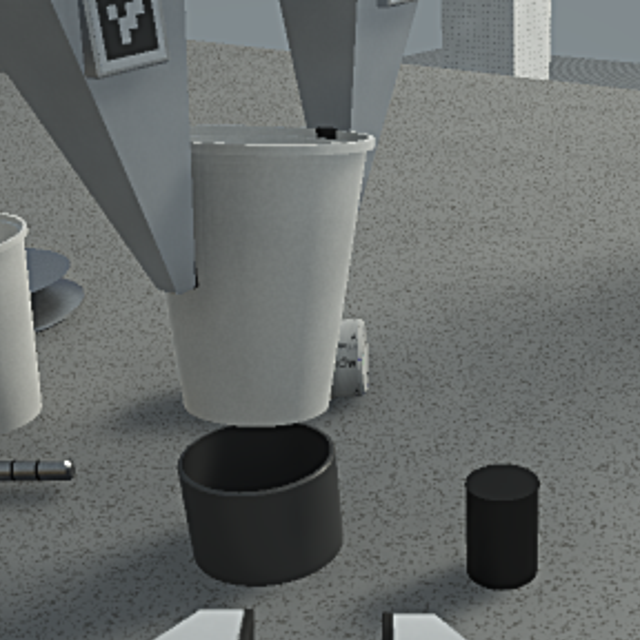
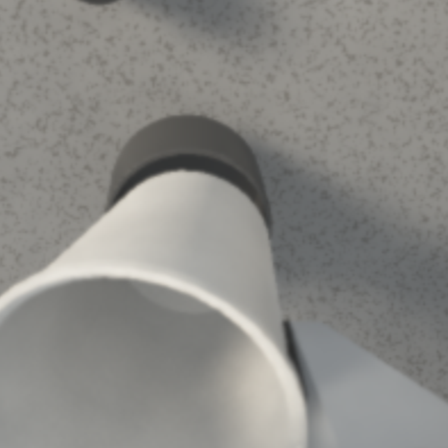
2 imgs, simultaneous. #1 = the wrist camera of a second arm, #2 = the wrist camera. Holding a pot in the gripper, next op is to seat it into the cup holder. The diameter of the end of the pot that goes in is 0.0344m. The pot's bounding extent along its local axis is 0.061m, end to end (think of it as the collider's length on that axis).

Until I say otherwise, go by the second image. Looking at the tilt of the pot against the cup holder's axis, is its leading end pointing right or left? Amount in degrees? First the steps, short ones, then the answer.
Leading end at x=189, y=246
50 mm back along its center line: x=141, y=382
If it were straight, that would be at x=194, y=384
The difference has a component of 53.0 px left
At about 6.31 px/mm, that's 53.0 / 6.31 = 8.4 mm
Its back end leans asin(8.4 / 50) = 10° that way, so its leading end points right
=> right, 10°
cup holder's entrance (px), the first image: x=256, y=454
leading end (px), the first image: x=256, y=403
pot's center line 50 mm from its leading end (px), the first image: x=253, y=185
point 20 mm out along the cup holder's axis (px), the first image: x=245, y=380
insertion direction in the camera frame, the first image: [0.07, 0.84, 0.54]
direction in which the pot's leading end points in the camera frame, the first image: [-0.03, 0.91, 0.42]
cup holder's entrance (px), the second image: x=187, y=228
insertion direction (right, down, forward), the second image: [0.01, -0.45, 0.89]
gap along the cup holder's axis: 14.7 mm
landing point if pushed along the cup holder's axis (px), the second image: x=188, y=218
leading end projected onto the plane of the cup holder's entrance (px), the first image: x=264, y=456

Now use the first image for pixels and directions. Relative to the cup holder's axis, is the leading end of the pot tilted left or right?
left

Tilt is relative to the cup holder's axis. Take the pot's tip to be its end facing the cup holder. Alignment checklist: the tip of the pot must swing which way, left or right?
right

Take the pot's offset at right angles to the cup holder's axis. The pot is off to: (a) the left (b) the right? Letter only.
b

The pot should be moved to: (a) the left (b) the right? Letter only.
a
